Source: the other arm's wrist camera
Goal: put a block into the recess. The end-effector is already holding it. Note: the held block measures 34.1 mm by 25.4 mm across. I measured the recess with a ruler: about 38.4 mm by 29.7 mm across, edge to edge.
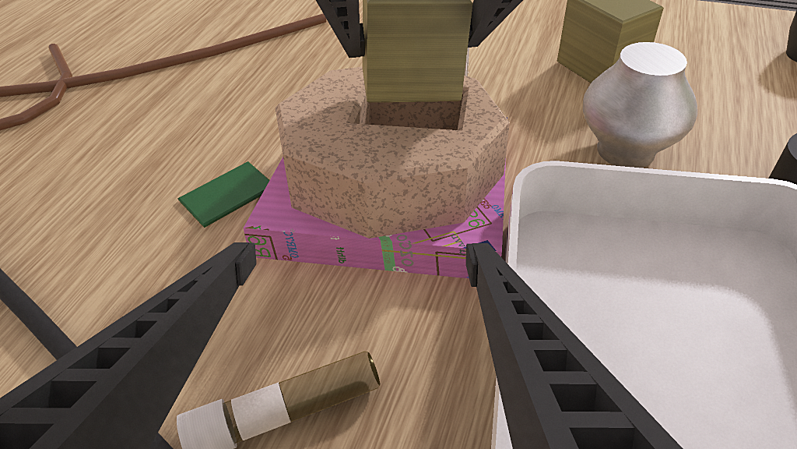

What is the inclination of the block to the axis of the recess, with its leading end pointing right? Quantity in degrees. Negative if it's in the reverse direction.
-3.3
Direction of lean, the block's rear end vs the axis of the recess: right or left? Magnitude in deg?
Right, 3.3°
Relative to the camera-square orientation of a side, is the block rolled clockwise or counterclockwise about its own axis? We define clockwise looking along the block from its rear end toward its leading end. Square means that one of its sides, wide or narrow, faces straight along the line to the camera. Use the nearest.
Counterclockwise
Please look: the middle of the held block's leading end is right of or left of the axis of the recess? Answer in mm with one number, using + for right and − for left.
0.0
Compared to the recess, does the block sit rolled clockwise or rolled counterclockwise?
Counterclockwise
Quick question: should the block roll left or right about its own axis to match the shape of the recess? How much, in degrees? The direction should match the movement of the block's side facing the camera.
Left, 15.2°
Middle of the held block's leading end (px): (410, 86)
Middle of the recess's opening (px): (410, 104)
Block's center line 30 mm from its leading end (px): (414, 6)
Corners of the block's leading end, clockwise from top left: (364, 72), (447, 71), (458, 101), (369, 102)
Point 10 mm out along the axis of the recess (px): (410, 80)
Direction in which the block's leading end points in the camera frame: [-0.04, 0.77, 0.64]
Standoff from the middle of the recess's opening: 7.3 mm
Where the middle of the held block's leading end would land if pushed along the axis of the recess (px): (410, 104)
